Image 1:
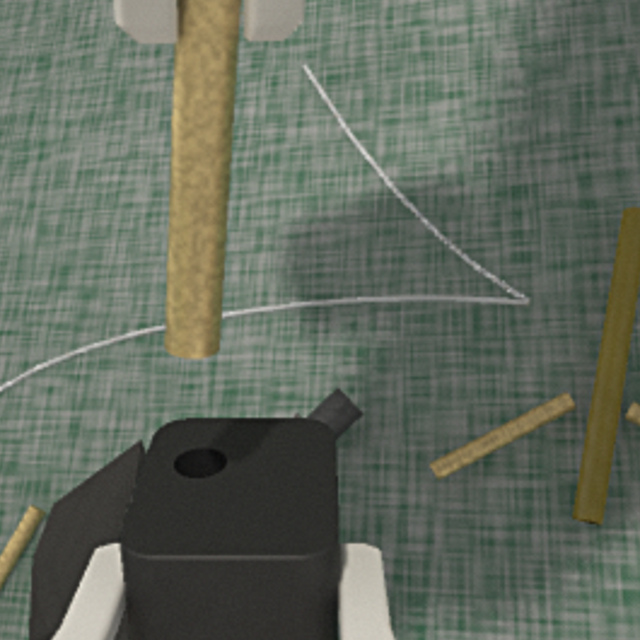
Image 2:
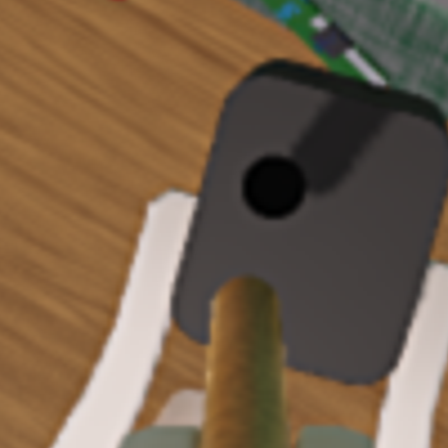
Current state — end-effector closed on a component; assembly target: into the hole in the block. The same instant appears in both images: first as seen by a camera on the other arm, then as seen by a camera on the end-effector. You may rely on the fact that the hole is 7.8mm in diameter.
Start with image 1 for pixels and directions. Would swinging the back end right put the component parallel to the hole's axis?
no
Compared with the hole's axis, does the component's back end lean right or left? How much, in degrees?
right, 6 degrees
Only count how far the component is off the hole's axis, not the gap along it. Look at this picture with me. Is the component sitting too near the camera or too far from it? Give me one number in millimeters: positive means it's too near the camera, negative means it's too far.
+8.7 mm
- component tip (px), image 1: (192, 346)
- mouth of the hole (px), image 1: (200, 462)
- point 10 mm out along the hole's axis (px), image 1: (196, 403)
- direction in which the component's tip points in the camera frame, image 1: [-0.10, 0.92, 0.37]
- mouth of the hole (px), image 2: (273, 187)
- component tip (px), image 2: (246, 309)
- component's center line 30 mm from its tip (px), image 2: (246, 403)
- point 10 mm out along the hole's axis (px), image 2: (266, 202)
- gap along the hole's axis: 23.0 mm
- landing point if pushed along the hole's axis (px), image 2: (266, 259)
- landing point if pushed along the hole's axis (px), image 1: (202, 498)
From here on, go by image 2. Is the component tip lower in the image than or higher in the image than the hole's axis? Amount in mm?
lower, 8.6 mm
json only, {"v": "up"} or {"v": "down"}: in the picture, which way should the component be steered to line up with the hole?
{"v": "up"}
